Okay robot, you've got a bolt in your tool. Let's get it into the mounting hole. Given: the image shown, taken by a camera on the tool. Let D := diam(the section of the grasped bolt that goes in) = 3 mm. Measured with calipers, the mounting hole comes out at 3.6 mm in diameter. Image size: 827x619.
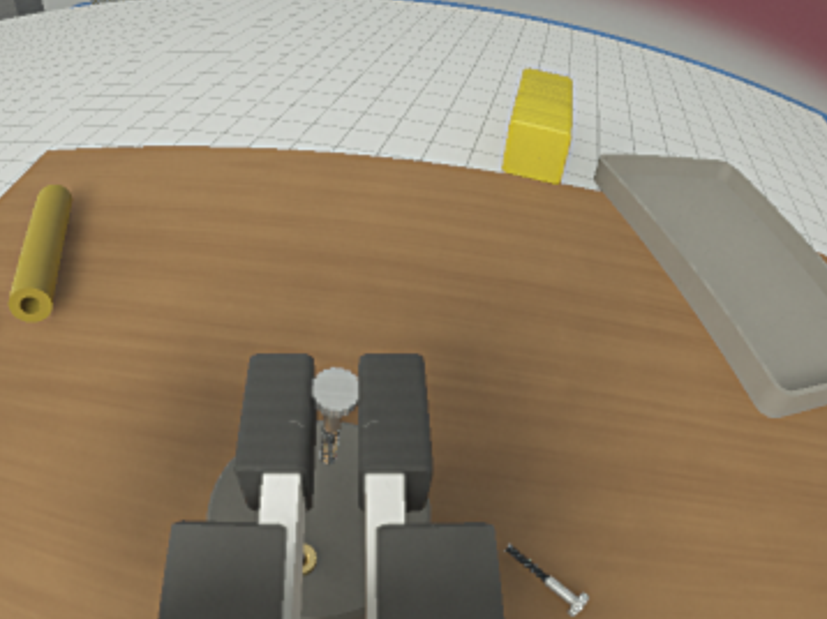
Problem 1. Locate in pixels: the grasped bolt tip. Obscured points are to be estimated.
[327, 458]
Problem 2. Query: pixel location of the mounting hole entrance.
[300, 558]
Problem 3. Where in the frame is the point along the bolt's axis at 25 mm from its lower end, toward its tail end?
[335, 394]
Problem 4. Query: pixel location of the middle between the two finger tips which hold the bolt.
[337, 379]
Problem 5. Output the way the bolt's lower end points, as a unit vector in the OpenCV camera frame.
[-0.10, 0.45, 0.89]
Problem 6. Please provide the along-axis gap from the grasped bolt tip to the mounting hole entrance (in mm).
36.0 mm
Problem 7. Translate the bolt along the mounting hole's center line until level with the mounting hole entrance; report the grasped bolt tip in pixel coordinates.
[335, 534]
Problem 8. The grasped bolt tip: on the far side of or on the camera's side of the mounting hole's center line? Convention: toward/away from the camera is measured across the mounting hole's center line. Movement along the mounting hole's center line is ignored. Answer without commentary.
Far side
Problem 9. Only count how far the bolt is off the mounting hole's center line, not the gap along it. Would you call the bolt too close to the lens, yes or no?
No
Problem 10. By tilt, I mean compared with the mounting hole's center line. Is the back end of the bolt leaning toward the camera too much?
Yes
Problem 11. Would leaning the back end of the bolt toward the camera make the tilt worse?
Yes
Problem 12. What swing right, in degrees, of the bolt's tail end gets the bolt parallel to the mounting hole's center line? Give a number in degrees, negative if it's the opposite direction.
-3.9
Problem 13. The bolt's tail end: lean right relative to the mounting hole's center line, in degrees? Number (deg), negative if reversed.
3.9
